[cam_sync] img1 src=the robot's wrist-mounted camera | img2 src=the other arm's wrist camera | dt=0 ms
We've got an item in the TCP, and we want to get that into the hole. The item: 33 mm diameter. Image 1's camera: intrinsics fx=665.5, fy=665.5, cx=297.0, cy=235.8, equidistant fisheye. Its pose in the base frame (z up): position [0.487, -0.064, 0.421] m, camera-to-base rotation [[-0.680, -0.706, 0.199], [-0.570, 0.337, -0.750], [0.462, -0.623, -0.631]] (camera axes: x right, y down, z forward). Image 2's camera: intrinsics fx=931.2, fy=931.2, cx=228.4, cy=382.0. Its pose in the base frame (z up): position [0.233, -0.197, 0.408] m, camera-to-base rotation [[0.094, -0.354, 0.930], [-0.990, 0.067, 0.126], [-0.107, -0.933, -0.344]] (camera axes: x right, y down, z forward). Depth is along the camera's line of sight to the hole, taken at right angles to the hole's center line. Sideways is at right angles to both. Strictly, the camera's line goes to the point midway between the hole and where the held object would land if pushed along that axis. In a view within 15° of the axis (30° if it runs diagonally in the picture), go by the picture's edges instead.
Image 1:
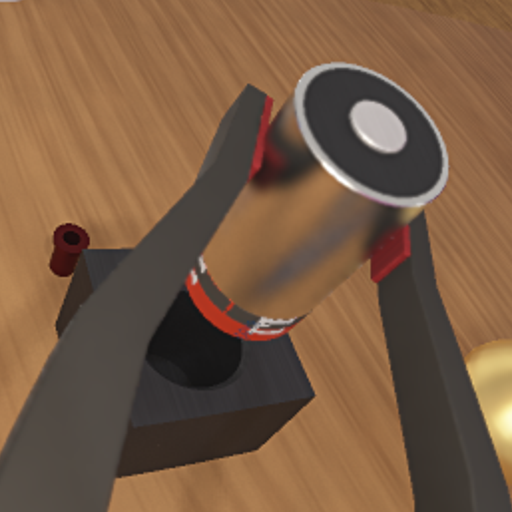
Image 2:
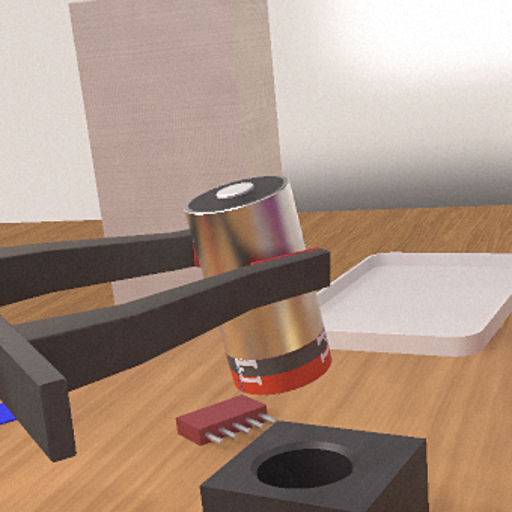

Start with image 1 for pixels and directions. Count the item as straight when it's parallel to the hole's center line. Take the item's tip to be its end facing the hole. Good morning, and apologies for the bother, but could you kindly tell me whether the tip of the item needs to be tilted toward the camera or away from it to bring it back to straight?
Toward
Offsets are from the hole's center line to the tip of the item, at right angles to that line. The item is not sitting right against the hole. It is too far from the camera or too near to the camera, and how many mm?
Too near to the camera, by 5.3 mm.
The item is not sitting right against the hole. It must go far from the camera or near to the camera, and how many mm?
Far from the camera, by 5.3 mm.
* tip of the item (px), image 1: [247, 279]
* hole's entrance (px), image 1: [192, 333]
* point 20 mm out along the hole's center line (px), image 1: [218, 295]
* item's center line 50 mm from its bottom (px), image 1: [346, 163]
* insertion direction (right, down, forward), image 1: [-0.46, 0.62, 0.63]
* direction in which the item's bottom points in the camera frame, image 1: [-0.44, 0.50, 0.75]
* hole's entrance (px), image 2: [304, 463]
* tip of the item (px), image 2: [282, 371]
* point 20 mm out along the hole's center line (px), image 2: [299, 410]
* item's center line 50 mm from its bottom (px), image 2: [244, 227]
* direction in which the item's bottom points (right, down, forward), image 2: [0.26, 0.87, 0.41]
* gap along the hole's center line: 36.5 mm
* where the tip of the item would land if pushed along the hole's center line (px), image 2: [292, 471]
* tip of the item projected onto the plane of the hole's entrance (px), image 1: [195, 352]
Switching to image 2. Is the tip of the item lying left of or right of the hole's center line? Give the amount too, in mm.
left, 4.3 mm
